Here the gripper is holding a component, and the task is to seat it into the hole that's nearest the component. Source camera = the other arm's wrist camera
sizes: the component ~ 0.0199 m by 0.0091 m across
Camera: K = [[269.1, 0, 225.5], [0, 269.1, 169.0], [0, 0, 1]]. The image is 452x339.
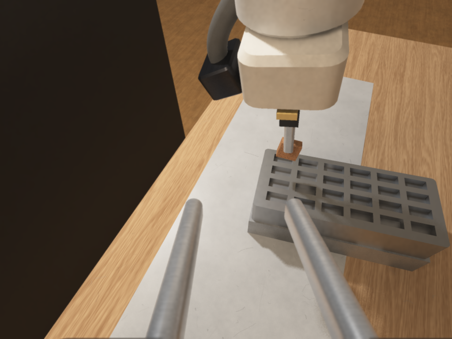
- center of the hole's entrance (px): (281, 171)
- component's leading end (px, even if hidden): (285, 156)
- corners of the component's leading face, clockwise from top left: (277, 151), (294, 155), (294, 161), (276, 156)
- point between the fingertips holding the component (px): (288, 145)
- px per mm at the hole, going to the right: 0.9
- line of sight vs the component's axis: 45°
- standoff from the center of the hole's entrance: 30.9 mm
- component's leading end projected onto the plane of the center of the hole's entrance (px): (281, 173)
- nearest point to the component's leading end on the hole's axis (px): (285, 153)

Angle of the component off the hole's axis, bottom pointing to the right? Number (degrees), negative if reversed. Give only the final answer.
-8

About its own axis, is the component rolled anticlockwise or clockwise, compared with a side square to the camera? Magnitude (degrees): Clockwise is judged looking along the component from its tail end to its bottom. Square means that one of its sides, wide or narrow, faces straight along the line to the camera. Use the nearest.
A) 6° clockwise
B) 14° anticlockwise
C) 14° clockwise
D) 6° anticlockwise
B

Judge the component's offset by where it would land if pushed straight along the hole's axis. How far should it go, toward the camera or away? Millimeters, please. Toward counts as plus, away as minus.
-3.1 mm
